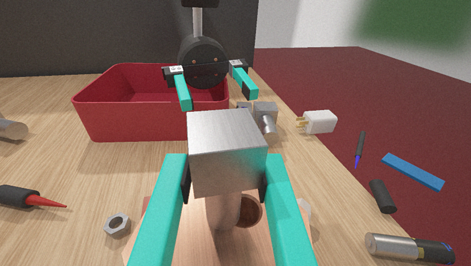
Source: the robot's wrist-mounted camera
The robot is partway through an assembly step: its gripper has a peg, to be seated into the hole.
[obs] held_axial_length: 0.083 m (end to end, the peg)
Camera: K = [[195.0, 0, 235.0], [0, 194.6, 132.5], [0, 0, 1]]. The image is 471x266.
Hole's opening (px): (243, 209)
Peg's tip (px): (223, 213)
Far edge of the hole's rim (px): (243, 195)
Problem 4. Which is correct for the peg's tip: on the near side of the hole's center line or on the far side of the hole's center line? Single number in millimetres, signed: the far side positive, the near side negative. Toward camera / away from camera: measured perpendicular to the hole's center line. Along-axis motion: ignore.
-5.0
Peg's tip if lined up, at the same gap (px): (243, 209)
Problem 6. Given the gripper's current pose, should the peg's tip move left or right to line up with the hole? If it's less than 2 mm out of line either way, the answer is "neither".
Right
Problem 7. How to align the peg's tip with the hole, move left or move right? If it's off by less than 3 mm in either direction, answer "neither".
Right
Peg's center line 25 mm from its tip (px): (223, 194)
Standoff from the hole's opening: 0.2 mm
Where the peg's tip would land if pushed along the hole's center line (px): (223, 214)
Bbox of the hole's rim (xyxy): [227, 195, 260, 225]
